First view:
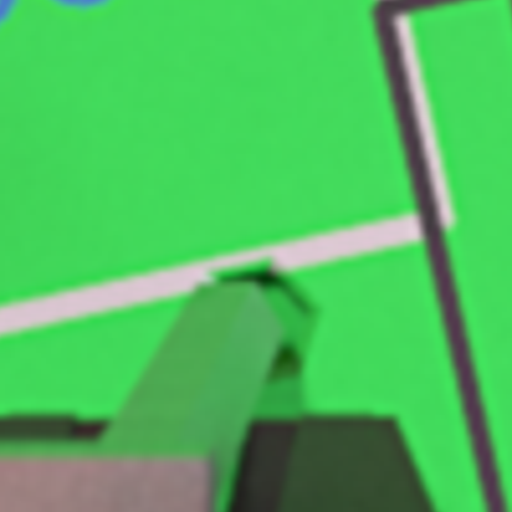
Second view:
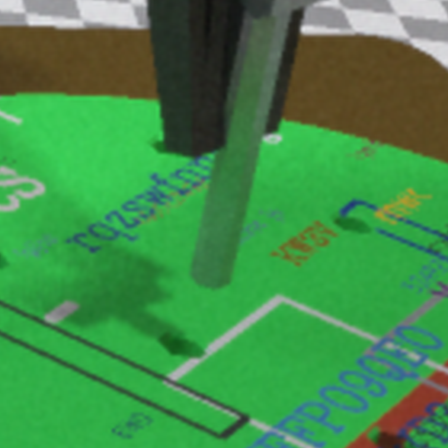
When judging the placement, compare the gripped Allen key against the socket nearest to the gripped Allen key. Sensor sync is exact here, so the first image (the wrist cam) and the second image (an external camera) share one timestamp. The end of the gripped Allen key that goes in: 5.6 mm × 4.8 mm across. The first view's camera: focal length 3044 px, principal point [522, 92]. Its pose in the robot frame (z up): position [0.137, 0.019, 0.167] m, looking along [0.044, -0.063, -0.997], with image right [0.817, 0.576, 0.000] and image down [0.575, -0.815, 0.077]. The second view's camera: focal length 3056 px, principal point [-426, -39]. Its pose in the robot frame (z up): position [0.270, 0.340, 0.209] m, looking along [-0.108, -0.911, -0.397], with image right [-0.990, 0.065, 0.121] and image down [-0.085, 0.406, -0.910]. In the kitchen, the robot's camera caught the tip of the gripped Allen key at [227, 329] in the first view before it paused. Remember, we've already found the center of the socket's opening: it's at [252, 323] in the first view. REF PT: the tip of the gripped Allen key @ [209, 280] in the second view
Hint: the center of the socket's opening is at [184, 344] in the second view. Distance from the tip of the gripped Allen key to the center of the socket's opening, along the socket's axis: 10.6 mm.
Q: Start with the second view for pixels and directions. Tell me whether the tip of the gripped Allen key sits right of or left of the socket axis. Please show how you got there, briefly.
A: Tip at [209, 280], socket at [184, 344]
Gap along the axis ≈ 10.6 mm
Pushed straight in, it lands at [193, 348]
Its miss has a component of 9.7 px right
Scale that way ≈ 7.59 px/mm
Offset = 9.7 / 7.59 = 1.3 mm
So: Right
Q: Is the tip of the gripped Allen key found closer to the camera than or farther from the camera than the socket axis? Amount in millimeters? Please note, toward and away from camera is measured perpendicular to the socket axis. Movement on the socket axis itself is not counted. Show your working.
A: Tip at [209, 280], socket at [184, 344]
Gap along the axis ≈ 10.6 mm
Pushed straight in, it lands at [193, 348]
Its miss has a component of 1.8 px closer to the camera
Scale that way ≈ 3.52 px/mm
Offset = 1.8 / 3.52 = 0.5 mm
So: Closer, 0.5 mm
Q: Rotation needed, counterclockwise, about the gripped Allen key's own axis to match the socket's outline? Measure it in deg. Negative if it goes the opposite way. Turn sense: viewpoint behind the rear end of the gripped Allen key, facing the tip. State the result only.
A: 13
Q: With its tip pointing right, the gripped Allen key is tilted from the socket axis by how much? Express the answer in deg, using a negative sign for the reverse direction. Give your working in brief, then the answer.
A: Tip at [209, 280]
30 mm back along its center line: [253, 80]
If it were straight, that would be at [256, 79]
The difference has a component of 3.1 px left
At about 7.91 px/mm, that's 3.1 / 7.91 = 0.4 mm
Its rear end leans asin(0.4 / 30) = 1° that way, so its tip points right
So: 1
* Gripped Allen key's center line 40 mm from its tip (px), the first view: [139, 504]
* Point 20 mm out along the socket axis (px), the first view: [214, 389]
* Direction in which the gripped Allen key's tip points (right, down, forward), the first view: [-0.02, -0.08, 1.00]
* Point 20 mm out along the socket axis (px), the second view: [214, 214]
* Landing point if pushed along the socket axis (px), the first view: [246, 298]
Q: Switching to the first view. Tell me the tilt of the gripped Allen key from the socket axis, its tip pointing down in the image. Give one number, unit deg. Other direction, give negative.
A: 0
